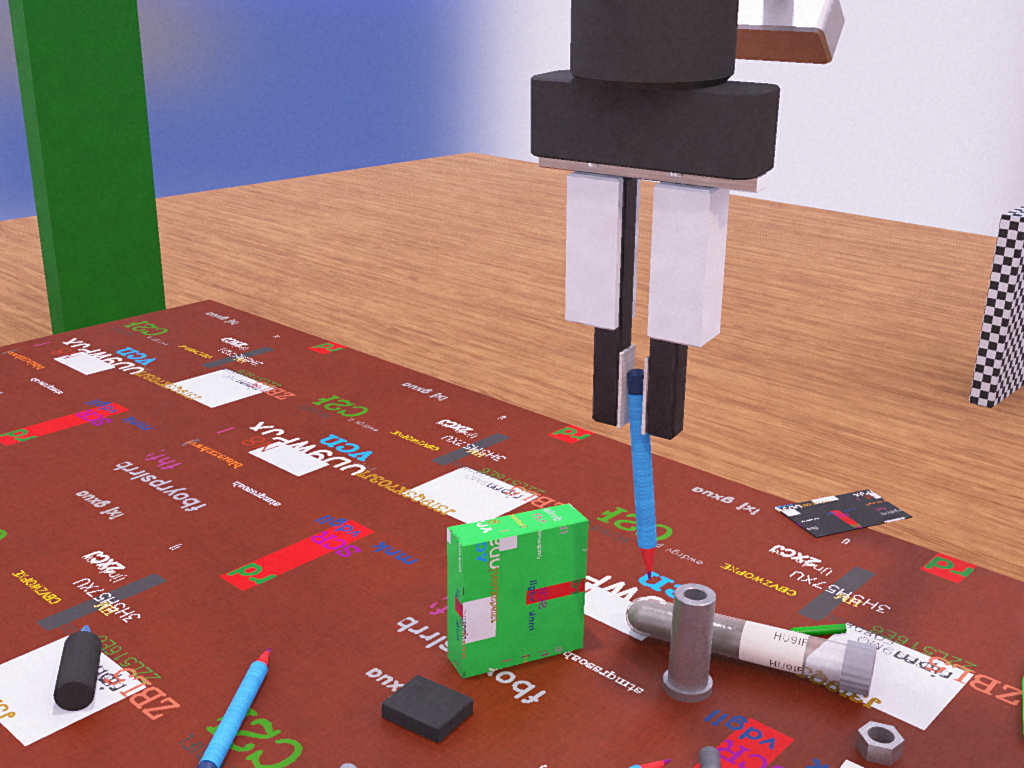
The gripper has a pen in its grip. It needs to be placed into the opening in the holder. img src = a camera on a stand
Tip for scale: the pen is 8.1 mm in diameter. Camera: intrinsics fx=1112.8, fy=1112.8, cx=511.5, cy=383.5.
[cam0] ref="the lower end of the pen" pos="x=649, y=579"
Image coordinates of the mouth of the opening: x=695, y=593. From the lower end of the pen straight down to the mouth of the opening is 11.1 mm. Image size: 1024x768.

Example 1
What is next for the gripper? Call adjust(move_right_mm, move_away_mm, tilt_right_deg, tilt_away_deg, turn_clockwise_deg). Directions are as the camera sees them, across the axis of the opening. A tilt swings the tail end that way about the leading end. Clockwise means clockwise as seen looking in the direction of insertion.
adjust(19.9, 11.0, 7, -3, 0)
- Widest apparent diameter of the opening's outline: 23 px
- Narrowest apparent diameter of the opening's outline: 12 px
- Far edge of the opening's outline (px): x=695, y=587
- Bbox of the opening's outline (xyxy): [683, 587, 706, 599]
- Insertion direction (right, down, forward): [-0.02, 0.94, 0.35]
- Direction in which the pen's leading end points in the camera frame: [0.09, 0.95, 0.28]
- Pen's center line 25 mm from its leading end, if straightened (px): x=653, y=527
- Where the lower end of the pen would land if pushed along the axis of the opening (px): x=648, y=602
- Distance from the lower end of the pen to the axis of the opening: 22.8 mm
